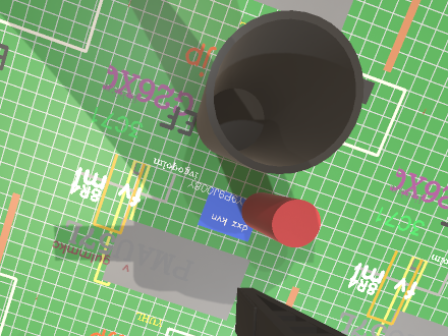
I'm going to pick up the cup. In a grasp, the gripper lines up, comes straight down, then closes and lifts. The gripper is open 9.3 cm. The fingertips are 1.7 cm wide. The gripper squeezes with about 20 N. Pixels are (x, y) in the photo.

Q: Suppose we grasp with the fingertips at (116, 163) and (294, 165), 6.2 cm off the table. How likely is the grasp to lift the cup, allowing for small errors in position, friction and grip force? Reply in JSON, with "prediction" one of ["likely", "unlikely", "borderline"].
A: {"prediction": "unlikely"}
